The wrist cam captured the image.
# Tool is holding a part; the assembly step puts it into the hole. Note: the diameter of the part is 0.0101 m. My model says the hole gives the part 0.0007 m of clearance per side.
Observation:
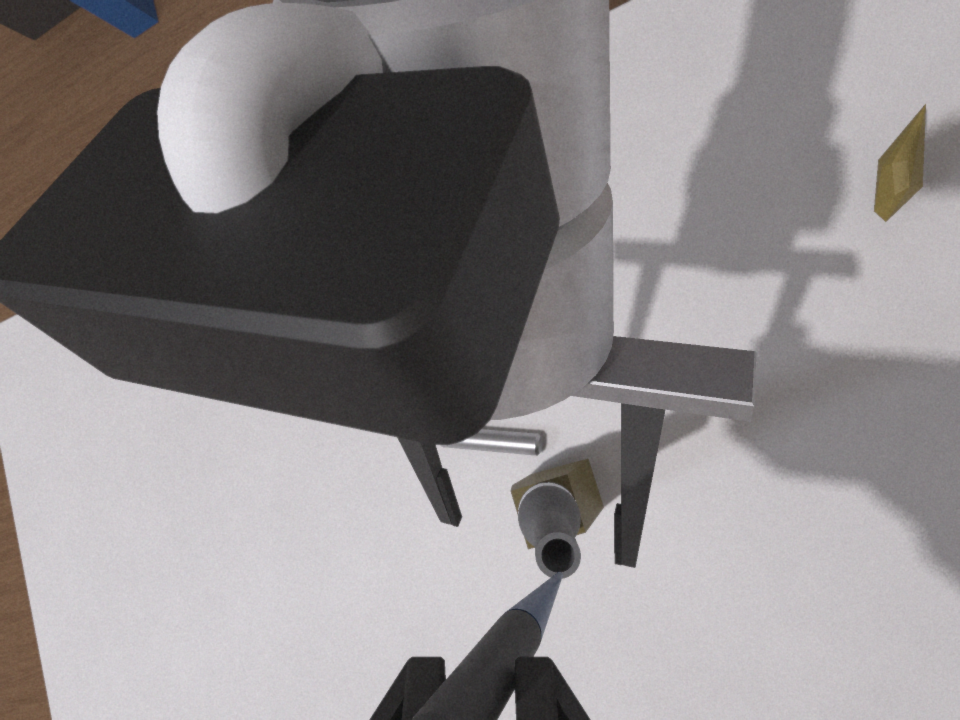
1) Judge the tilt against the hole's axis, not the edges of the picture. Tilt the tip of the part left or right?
Left

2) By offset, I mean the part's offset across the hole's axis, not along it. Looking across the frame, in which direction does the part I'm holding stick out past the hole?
To the left.
